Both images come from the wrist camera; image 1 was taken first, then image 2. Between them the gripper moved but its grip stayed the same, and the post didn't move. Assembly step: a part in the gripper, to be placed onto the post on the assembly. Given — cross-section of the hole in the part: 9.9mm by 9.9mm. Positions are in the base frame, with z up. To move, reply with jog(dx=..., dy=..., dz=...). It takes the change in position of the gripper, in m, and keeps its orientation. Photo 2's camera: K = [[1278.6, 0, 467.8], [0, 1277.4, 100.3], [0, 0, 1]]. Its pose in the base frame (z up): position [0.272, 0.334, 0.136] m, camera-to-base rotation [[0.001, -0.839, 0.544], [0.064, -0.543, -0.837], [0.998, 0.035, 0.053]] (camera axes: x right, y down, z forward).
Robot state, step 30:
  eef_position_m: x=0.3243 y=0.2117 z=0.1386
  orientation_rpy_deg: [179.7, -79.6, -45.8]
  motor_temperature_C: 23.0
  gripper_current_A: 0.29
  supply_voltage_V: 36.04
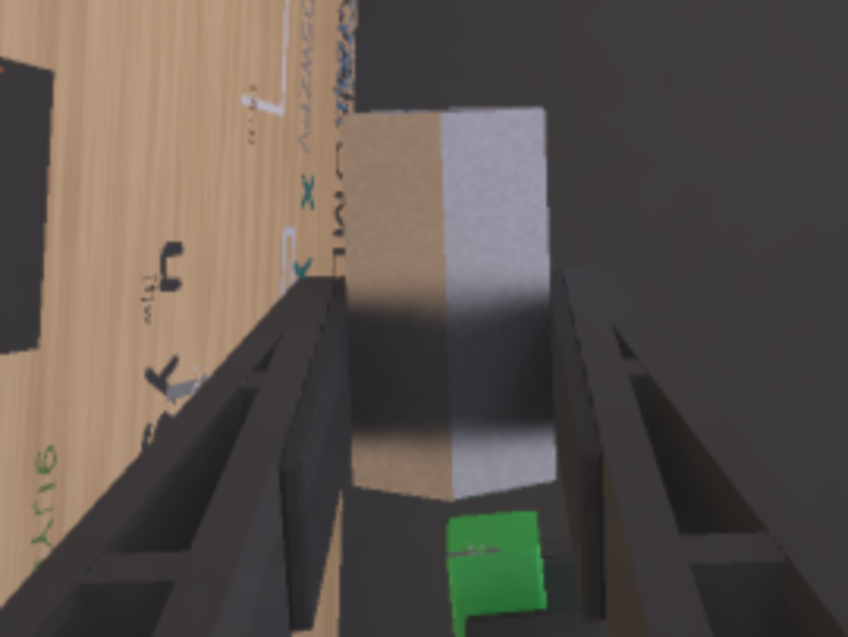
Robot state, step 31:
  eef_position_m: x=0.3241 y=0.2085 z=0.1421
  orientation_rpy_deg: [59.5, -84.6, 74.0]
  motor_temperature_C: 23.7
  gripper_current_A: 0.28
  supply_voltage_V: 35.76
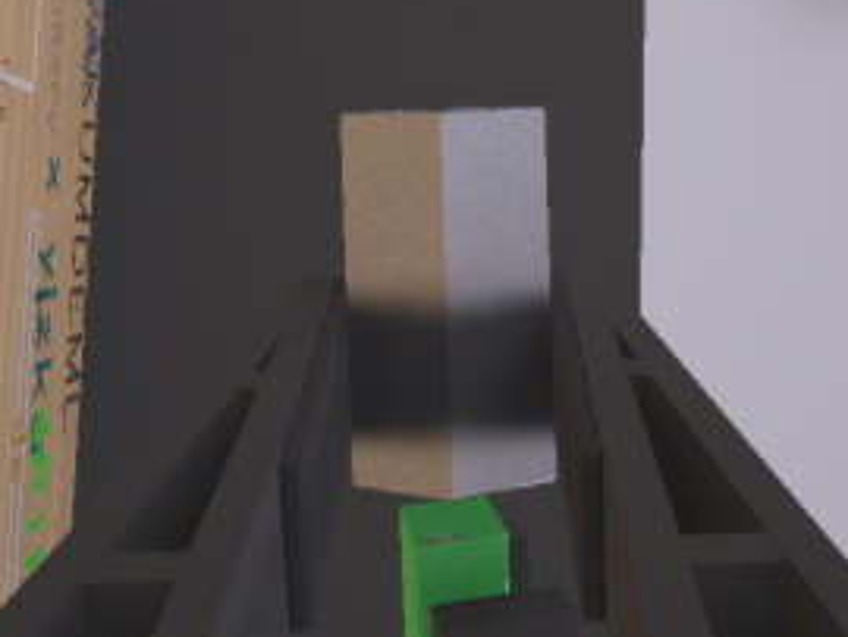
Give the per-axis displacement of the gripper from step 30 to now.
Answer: x=-0.0002 y=-0.0032 z=0.0035

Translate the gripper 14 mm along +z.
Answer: jog(dx=0.0000, dy=0.0000, dz=0.0140)

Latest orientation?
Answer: [59.5, -84.6, 74.0]

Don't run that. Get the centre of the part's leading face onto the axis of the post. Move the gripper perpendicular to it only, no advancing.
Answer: jog(dx=0.0011, dy=-0.0014, dz=-0.0006)
